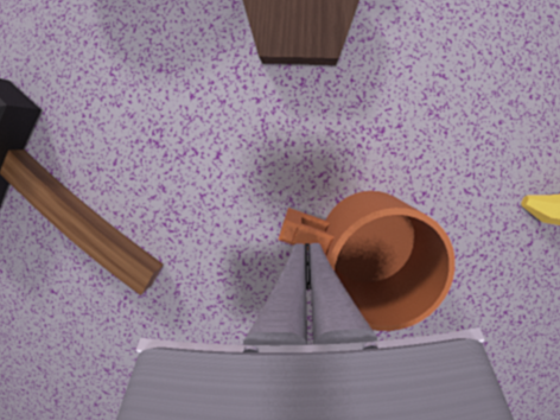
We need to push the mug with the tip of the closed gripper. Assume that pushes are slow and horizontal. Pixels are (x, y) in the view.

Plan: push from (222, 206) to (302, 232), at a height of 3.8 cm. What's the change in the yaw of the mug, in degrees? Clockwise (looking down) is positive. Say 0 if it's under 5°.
0
